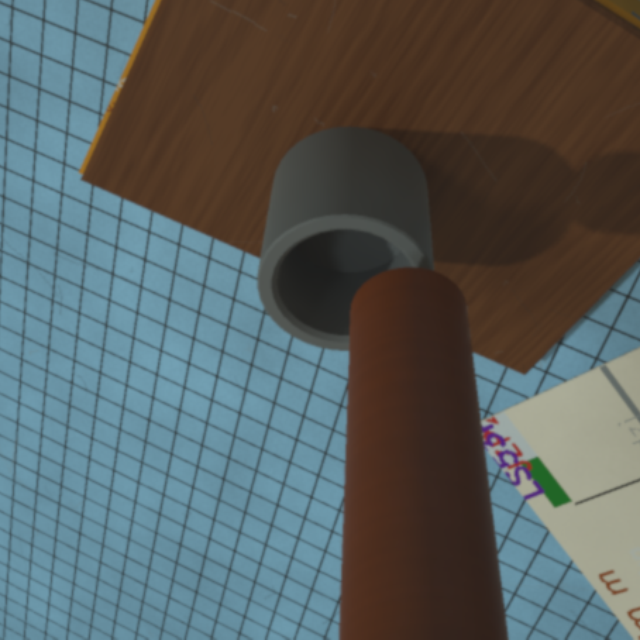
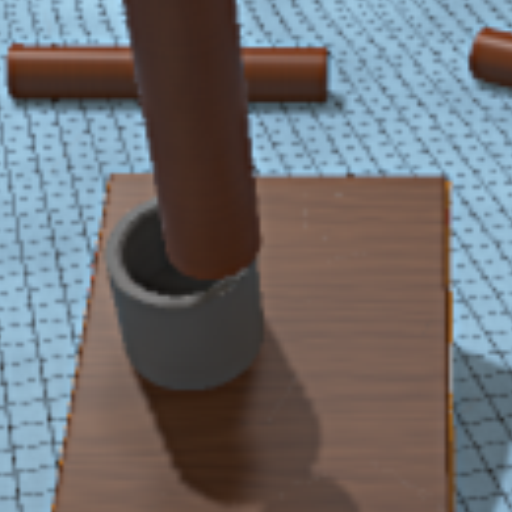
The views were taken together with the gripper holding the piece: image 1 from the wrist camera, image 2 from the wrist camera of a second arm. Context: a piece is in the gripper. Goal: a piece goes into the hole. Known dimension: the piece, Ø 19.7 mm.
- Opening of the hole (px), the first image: [346, 288]
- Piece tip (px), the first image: [408, 312]
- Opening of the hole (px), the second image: [180, 247]
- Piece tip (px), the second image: [213, 242]
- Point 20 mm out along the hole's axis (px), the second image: [169, 185]
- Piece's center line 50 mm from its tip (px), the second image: [189, 68]
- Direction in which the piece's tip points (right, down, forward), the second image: [0.00, 0.65, 0.76]
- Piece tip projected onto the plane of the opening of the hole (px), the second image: [218, 275]
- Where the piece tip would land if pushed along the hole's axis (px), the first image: [406, 272]

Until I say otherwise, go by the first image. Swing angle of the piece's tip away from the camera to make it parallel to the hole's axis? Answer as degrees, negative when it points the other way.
0

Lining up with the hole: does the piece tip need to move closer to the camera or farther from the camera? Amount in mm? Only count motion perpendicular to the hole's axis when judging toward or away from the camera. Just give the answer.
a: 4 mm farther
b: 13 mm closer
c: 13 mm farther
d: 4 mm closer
a
